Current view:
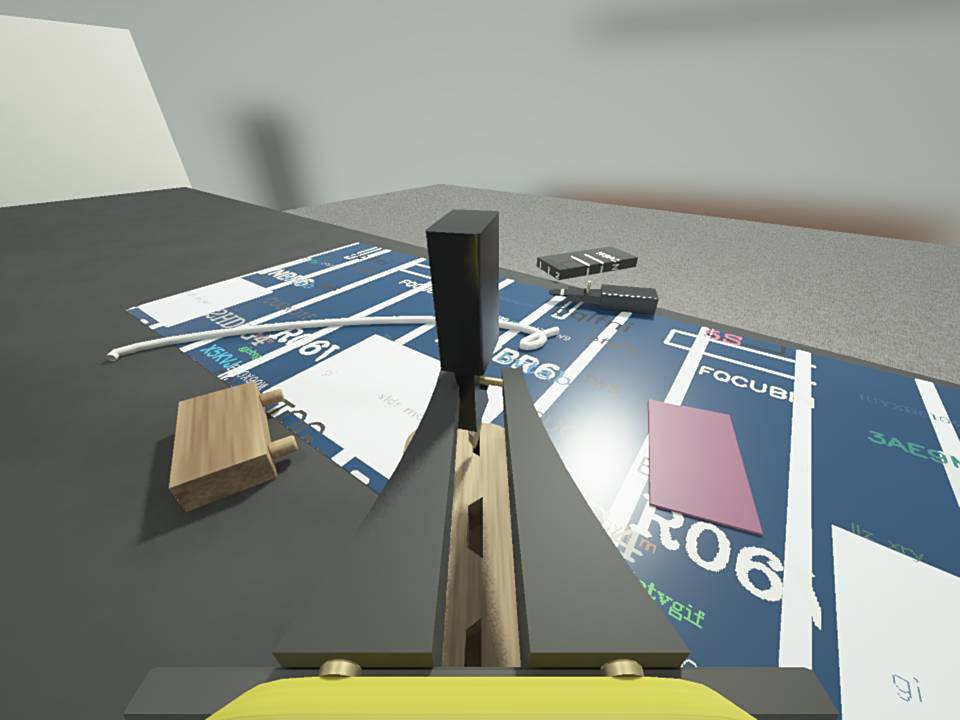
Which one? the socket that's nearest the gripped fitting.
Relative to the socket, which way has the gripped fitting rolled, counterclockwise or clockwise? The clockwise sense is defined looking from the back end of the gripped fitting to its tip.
Clockwise
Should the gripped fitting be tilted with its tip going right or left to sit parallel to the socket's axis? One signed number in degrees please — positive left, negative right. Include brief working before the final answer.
Tip at (475, 442)
50 mm back along its center line: (470, 329)
If it were straight, that would be at (472, 326)
The difference has a component of 2.7 px left
At about 3.25 px/mm, that's 2.7 / 3.25 = 0.8 mm
Its back end leans asin(0.8 / 50) = 1° that way, so its tip points right
Answer: 1
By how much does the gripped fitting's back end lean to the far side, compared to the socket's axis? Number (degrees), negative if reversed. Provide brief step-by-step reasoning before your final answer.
If it were straight, the gripped fitting would be seen about 45° from end-on
It's seen about 43° from end-on
Its back end leans 45 - 43 = 2° to the near side, so its tip points to the far side
Answer: -2
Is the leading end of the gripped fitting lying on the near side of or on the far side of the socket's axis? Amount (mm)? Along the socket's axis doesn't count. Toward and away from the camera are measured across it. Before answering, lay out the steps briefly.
Tip at (475, 442), socket at (476, 444)
Gap along the axis ≈ 5.2 mm
Pushed straight in, it lands at (475, 452)
Its miss has a component of 7.8 px to the near side
Scale that way ≈ 1.86 px/mm
Offset = 7.8 / 1.86 = 4.2 mm
Answer: Near side, 4.2 mm
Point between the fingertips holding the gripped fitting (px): (481, 373)
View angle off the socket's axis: 44 degrees
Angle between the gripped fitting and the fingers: 87 degrees
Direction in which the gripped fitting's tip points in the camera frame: [0.02, 0.81, 0.58]
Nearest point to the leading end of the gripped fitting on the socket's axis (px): (476, 435)
